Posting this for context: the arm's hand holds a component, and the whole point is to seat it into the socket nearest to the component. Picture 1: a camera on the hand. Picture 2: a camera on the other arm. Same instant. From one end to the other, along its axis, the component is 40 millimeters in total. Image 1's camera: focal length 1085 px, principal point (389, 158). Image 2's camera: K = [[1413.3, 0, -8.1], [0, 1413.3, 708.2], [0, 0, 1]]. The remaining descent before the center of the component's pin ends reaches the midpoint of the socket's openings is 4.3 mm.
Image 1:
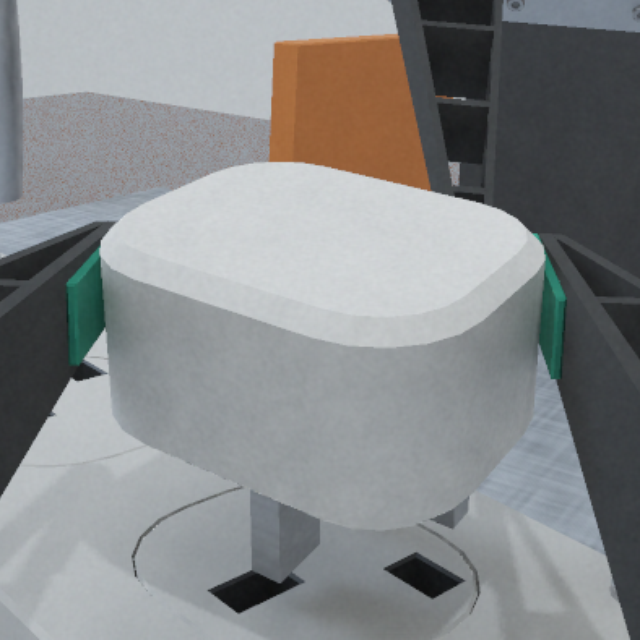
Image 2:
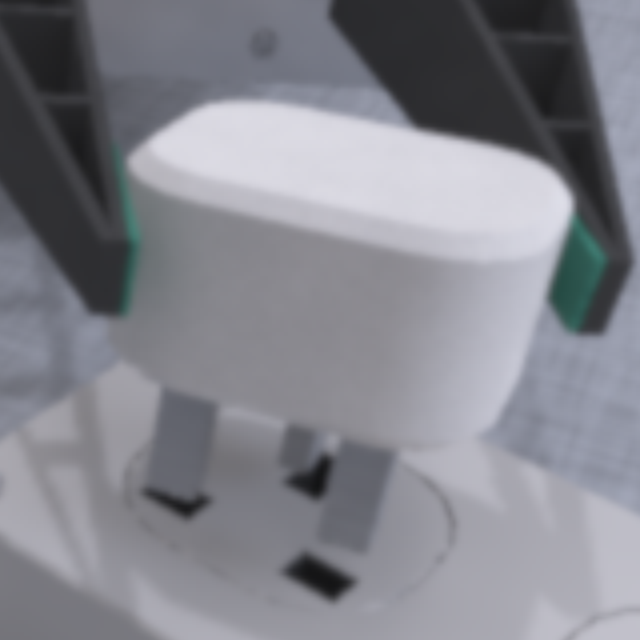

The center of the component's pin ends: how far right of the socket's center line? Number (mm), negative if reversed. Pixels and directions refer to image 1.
2
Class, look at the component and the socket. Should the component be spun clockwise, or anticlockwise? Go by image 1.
clockwise
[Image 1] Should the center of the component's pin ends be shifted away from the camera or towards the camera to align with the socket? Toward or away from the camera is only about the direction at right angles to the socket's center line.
towards
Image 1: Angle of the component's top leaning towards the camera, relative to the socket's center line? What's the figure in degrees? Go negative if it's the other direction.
9
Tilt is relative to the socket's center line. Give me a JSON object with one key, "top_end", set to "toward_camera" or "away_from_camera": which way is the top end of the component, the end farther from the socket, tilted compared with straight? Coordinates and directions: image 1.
{"top_end": "toward_camera"}
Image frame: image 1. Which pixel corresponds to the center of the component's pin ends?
(322, 525)
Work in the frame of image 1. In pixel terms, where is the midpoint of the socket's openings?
(305, 563)
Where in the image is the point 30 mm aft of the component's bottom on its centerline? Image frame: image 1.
(323, 307)
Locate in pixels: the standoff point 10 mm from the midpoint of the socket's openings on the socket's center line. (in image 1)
(309, 488)
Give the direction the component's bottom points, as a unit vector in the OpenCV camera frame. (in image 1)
[-0.02, 0.94, 0.34]
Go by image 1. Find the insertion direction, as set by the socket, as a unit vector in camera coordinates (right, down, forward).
[-0.06, 0.98, 0.18]
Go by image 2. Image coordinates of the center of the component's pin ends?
(282, 483)
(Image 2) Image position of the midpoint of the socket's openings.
(287, 501)
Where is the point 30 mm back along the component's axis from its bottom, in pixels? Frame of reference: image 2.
(334, 250)
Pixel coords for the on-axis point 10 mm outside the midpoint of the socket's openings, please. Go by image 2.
(303, 438)
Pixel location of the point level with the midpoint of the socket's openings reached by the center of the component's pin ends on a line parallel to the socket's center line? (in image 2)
(276, 509)
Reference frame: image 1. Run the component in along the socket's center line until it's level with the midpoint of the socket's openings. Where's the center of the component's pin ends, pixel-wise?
(321, 556)
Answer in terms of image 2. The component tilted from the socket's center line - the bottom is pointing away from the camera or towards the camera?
towards
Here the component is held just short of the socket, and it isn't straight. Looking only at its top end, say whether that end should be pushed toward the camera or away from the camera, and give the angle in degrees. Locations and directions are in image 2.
Toward the camera, 9°
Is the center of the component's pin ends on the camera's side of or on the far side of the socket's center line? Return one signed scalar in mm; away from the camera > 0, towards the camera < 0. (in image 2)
-2
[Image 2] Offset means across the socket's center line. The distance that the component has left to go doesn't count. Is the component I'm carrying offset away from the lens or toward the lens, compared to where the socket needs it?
It's offset toward the lens.
